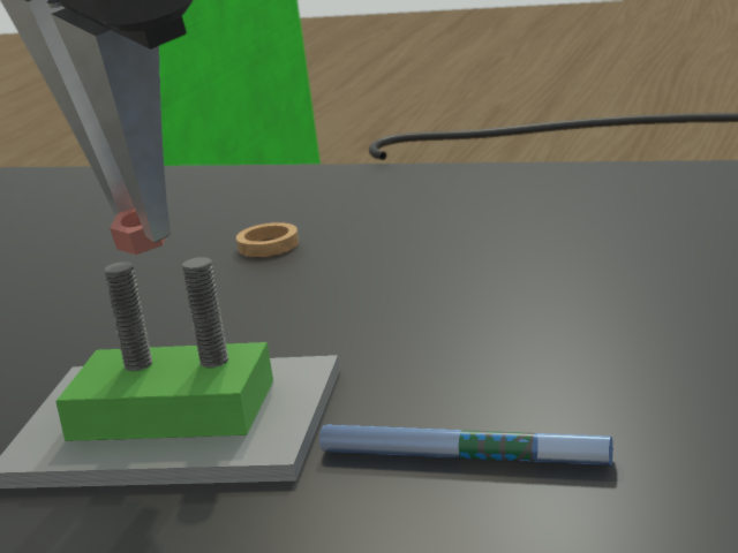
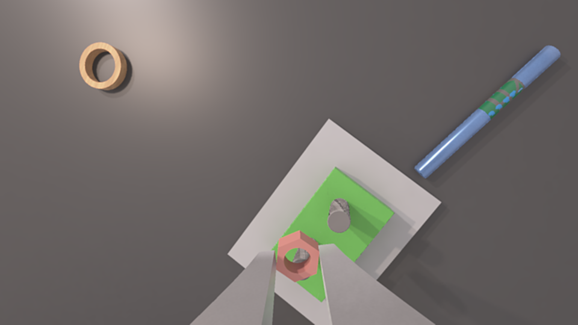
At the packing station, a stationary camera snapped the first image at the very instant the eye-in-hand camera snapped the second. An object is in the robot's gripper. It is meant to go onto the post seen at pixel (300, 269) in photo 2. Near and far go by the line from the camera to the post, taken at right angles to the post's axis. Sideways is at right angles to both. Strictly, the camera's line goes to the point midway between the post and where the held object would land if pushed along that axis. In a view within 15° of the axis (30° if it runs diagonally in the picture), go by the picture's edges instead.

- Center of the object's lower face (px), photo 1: (143, 240)
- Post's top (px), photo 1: (118, 266)
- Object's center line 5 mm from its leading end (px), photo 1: (139, 227)
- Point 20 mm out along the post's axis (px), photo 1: (106, 209)
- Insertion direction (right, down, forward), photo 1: [0.12, 0.92, 0.36]
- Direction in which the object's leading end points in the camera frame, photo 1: [0.18, 0.83, 0.53]
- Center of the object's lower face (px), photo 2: (297, 250)
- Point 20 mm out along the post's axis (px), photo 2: (294, 289)
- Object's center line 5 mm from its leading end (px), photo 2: (297, 256)
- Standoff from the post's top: 6.3 mm
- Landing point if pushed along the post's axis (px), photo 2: (299, 246)
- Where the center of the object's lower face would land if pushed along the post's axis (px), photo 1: (147, 258)
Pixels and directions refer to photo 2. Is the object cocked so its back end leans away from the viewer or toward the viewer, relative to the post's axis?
Away
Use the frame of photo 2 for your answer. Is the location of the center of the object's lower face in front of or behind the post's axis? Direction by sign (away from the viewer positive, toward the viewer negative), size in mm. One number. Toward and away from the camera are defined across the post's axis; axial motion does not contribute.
-9.3
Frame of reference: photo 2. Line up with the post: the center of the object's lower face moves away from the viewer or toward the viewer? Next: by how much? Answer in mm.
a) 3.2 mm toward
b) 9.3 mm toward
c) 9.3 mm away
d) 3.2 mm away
c
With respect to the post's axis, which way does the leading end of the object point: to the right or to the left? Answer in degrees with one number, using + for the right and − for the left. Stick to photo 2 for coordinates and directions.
-11
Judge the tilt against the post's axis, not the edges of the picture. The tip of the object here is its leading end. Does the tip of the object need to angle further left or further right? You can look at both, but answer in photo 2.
Further right
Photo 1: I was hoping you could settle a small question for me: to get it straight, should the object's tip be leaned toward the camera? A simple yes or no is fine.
Yes
